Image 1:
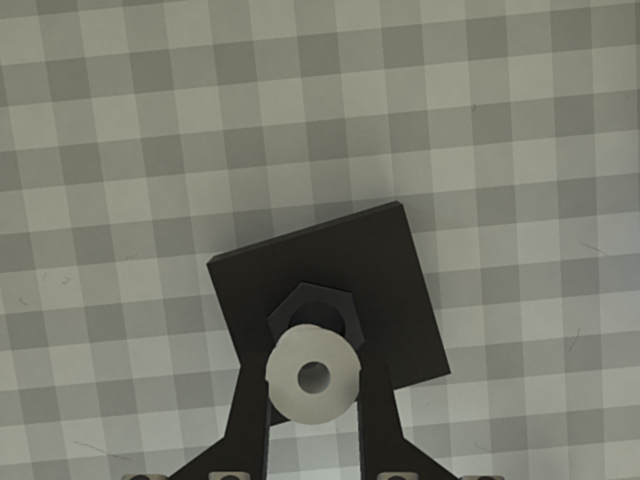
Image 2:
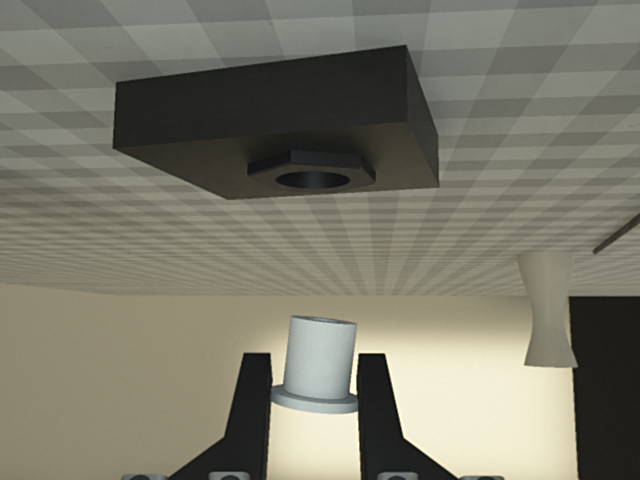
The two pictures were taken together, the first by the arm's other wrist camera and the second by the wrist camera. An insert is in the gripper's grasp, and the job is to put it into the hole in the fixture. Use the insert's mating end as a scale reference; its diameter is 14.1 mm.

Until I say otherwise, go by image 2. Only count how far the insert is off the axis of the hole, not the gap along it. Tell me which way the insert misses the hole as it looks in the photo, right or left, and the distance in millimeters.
Right, 2.5 millimeters
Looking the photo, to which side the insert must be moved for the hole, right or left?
Left
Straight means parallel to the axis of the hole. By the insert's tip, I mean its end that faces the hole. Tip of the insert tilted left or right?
Right
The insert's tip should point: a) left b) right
a
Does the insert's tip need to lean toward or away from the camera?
It needs to lean away from the camera.
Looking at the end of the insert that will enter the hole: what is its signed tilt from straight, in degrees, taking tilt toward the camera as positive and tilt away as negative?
4°
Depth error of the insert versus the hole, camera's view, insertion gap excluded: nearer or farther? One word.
farther
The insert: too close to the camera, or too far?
Too far
